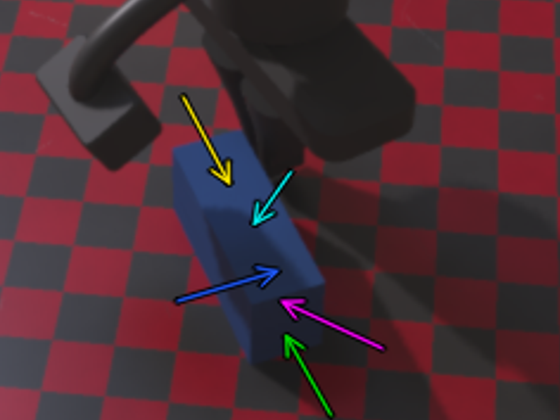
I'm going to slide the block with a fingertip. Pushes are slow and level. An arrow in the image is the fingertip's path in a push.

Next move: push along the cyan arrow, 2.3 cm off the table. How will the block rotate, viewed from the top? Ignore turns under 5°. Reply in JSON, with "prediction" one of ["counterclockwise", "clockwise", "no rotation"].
{"prediction": "counterclockwise"}
